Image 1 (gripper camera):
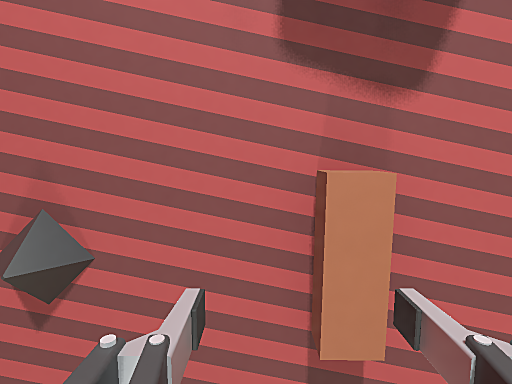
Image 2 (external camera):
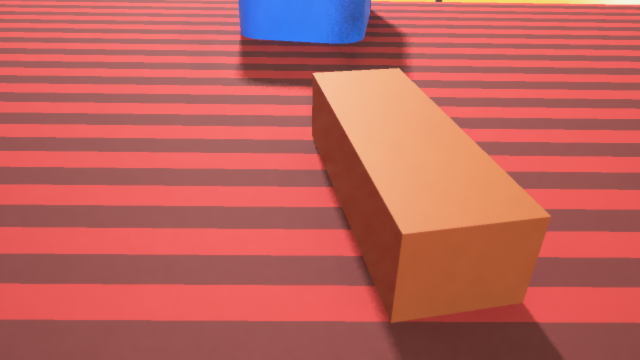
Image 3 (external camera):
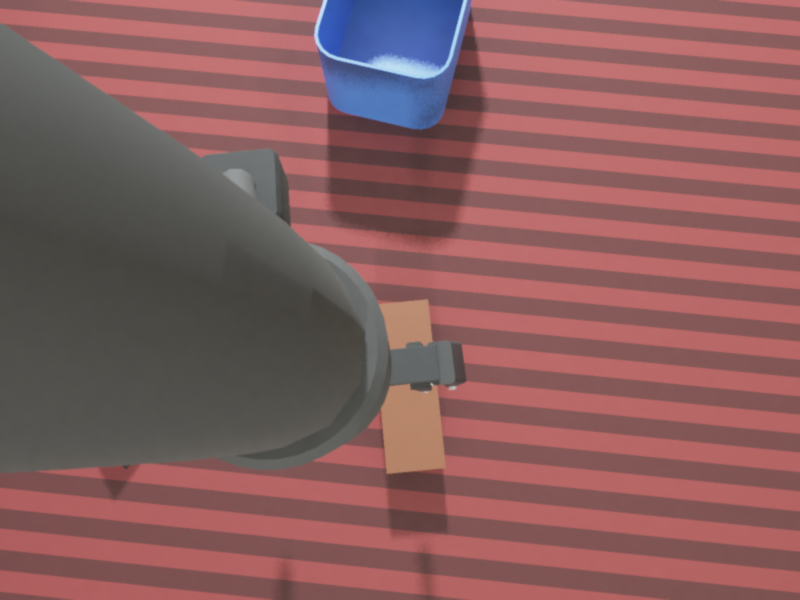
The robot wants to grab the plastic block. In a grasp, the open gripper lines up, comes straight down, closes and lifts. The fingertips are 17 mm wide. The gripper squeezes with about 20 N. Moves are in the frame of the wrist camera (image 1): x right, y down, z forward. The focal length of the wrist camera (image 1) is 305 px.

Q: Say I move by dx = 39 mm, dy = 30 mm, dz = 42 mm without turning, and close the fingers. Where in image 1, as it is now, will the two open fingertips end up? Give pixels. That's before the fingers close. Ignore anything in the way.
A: (283, 330) and (427, 330)

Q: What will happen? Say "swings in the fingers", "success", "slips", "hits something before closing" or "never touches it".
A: never touches it
